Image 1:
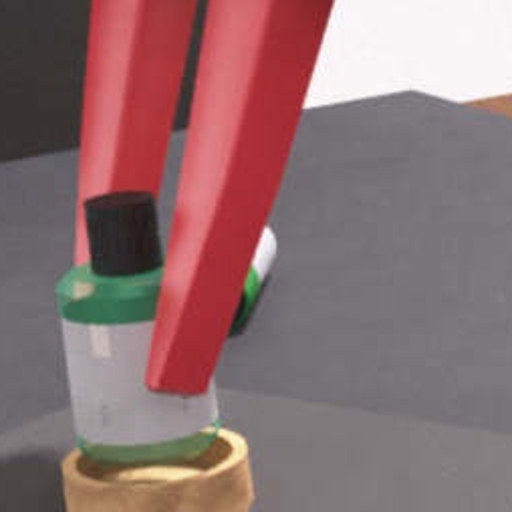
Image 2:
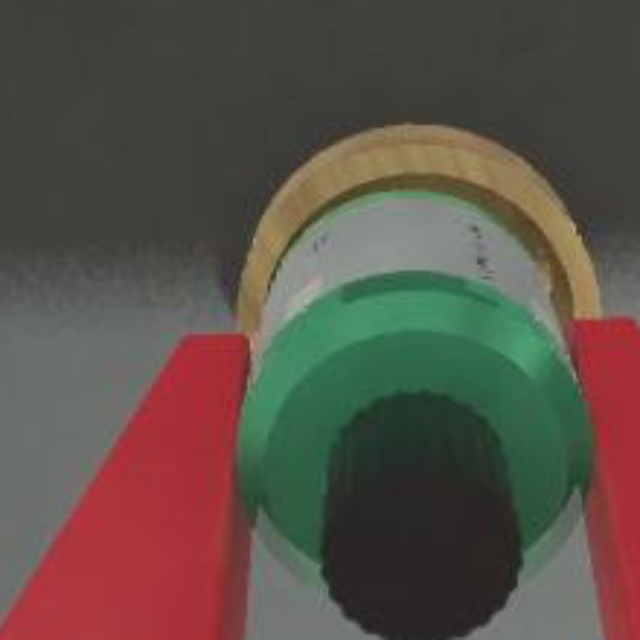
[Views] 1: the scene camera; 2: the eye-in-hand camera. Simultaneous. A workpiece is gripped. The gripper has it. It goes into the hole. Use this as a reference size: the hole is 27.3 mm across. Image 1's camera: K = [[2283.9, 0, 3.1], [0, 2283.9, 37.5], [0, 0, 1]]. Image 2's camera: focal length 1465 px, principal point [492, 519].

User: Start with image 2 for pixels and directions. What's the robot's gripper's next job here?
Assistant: It's lined up and straight, so guide it straight in.
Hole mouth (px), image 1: [154, 456]
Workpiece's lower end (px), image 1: [149, 448]
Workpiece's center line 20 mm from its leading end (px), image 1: [135, 334]
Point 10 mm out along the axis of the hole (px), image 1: [147, 399]
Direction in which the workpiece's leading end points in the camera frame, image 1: [0.13, 0.98, 0.13]
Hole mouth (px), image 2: [420, 329]
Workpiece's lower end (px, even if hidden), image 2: [408, 324]
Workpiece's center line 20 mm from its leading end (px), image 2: [413, 410]
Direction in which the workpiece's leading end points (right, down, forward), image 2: [-0.07, -0.44, 0.90]
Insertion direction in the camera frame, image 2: [-0.07, -0.43, 0.90]
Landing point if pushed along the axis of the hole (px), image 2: [408, 318]
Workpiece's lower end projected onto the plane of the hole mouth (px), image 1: [151, 458]
